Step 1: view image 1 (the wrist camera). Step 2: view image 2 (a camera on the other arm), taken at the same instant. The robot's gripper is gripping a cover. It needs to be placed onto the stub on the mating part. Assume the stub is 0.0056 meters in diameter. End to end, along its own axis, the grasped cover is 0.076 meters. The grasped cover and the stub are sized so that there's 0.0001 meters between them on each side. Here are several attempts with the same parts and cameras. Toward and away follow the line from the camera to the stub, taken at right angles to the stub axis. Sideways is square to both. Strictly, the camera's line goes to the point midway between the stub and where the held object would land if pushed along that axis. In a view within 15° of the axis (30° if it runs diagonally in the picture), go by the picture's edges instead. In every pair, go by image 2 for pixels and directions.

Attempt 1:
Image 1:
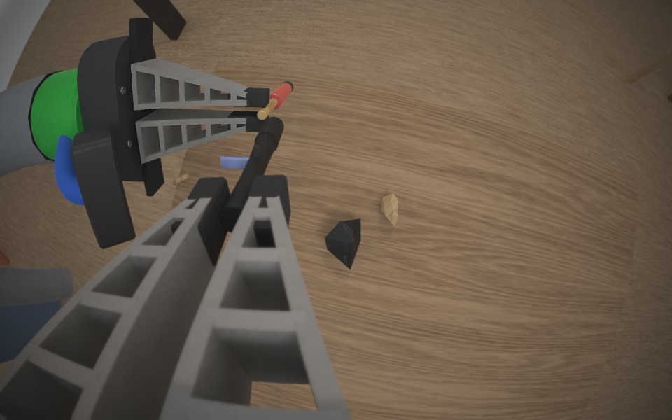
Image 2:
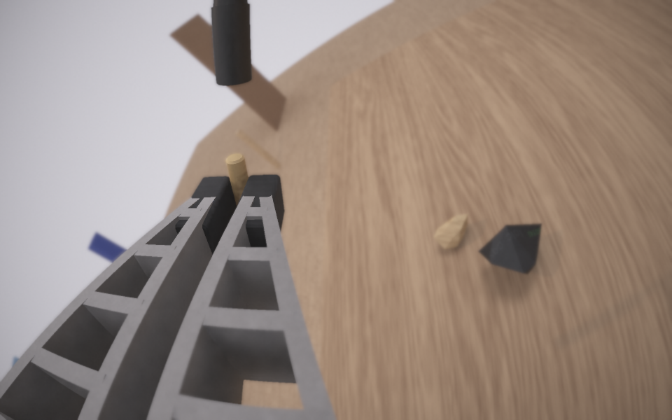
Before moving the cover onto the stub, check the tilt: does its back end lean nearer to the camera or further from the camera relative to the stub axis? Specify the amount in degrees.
further, 0.6°

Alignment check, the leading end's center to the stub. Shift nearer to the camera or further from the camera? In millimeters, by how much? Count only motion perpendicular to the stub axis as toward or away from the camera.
nearer, 9.7 mm
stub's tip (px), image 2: [234, 157]
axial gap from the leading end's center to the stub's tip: 19.0 mm

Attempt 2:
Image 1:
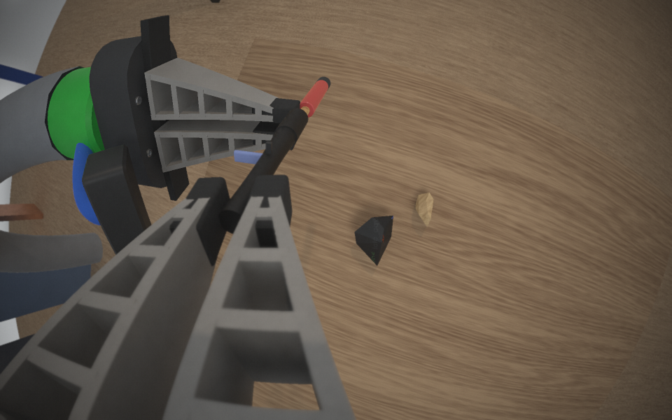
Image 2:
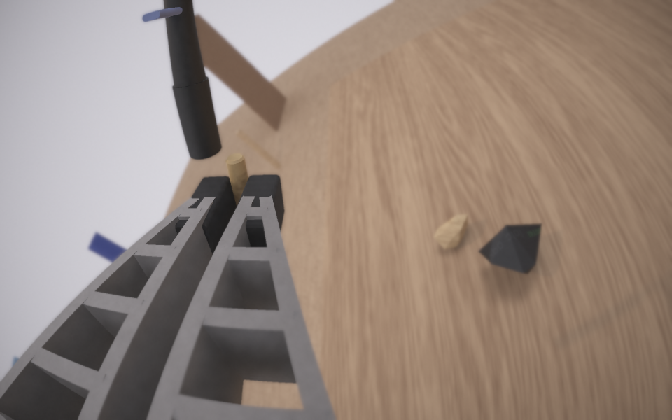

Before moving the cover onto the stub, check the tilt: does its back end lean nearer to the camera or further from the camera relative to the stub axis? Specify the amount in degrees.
0.0°

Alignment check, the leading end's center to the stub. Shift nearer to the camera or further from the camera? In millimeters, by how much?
nearer, 8.2 mm
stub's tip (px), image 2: [234, 157]
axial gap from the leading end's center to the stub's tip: 0.1 mm
